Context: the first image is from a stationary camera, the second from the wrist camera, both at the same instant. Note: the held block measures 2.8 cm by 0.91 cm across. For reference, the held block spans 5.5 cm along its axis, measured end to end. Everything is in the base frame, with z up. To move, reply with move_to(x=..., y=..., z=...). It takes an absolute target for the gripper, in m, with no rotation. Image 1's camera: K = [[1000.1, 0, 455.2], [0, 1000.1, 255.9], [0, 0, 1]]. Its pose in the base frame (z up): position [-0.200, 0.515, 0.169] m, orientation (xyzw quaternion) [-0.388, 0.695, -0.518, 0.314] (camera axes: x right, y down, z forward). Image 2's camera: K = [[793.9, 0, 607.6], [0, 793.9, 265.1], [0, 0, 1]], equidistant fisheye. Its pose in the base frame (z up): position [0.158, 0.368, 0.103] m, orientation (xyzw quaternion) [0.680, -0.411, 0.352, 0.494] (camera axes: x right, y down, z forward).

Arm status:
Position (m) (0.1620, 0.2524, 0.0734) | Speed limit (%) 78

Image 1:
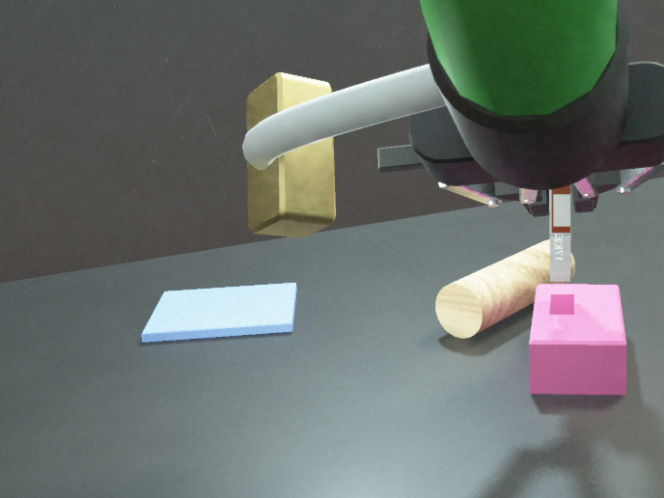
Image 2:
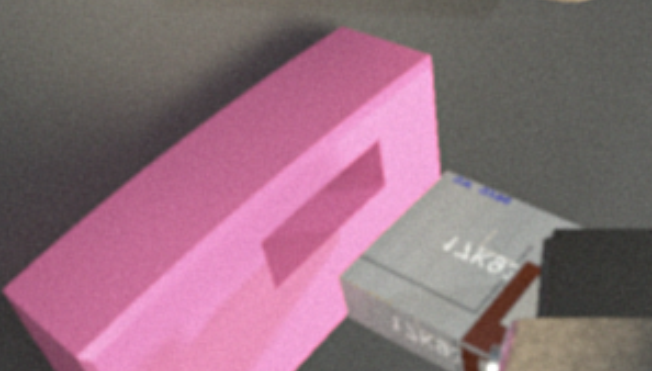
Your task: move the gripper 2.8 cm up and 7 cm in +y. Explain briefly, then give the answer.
Now at (0.1620, 0.2524, 0.0734)
Move by (0.0000, 0.0700, 0.0280)
x: 0.1620 + 0.0000 = 0.1620
y: 0.2524 + 0.0700 = 0.3224
z: 0.0734 + 0.0280 = 0.1014
So: move_to(x=0.1620, y=0.3224, z=0.1014)
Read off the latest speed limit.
78%
